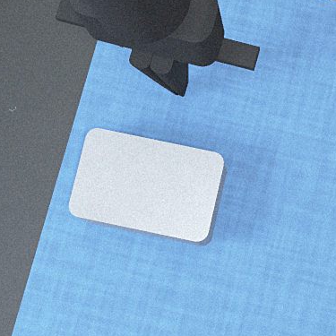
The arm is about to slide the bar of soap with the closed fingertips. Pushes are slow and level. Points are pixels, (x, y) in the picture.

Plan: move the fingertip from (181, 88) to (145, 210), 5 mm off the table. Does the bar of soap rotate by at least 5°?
No.

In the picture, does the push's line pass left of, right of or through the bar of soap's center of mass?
Through it

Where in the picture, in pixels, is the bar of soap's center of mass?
(149, 187)

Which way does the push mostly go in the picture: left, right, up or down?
down
